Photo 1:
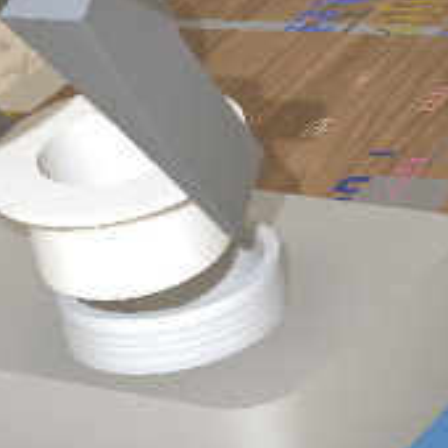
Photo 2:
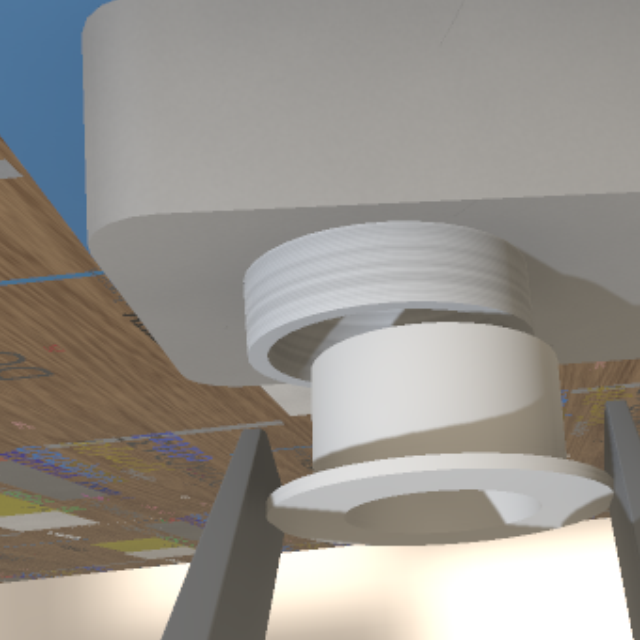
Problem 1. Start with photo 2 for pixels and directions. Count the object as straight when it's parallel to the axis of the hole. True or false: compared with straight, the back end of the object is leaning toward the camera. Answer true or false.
true

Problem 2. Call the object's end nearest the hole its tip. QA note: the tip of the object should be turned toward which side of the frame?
Left

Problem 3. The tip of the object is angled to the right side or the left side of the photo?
It is angled to the right side.

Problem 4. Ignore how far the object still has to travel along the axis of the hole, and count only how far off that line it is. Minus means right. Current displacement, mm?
-6.1 mm
